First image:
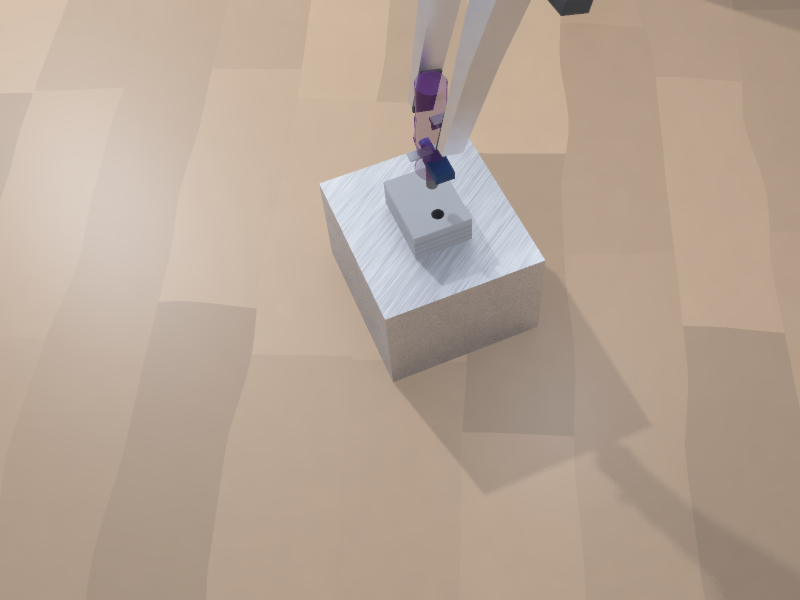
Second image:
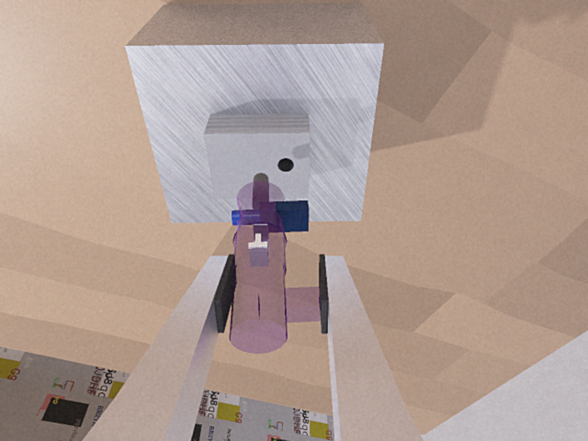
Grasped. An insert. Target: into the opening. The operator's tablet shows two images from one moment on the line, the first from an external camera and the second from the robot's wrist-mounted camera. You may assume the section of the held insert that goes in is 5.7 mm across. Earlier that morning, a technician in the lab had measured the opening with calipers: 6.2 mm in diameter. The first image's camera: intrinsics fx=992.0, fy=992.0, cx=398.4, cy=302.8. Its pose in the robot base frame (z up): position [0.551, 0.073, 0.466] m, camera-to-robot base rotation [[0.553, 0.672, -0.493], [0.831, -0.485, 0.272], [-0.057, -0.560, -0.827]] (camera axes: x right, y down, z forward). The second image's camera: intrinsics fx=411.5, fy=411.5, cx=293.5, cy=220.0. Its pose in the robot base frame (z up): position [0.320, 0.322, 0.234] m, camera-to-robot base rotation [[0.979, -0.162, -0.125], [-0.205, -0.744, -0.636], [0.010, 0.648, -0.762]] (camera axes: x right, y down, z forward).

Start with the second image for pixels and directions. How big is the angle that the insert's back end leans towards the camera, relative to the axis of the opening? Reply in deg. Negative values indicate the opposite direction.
0
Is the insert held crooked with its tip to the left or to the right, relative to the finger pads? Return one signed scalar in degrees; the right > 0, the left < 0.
-4
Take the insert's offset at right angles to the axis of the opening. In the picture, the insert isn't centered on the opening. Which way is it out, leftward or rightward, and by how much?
Leftward, 9.0 mm
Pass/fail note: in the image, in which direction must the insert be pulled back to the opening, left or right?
Right
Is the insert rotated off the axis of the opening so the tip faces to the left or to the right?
Left
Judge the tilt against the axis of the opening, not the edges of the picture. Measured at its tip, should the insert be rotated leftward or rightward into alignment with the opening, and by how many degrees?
Rightward, 2°
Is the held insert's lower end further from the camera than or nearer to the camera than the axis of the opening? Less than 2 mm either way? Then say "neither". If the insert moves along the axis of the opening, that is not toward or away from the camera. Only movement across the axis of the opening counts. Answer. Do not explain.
neither
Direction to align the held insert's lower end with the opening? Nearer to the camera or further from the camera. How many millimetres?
Further, 0.6 mm
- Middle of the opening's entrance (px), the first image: (437, 214)
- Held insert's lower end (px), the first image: (432, 184)
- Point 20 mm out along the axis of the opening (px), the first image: (436, 186)
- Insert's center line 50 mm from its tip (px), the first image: (431, 111)
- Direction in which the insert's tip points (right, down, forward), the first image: [0.04, 0.53, 0.85]
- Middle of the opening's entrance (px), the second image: (285, 165)
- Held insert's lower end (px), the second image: (261, 179)
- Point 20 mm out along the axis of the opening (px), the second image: (285, 196)
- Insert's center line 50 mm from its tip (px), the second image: (259, 283)
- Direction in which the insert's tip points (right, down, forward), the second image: [-0.05, -0.64, 0.76]
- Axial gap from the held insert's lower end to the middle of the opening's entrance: 11.2 mm
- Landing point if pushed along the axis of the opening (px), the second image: (262, 162)
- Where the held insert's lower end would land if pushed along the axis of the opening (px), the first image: (432, 200)
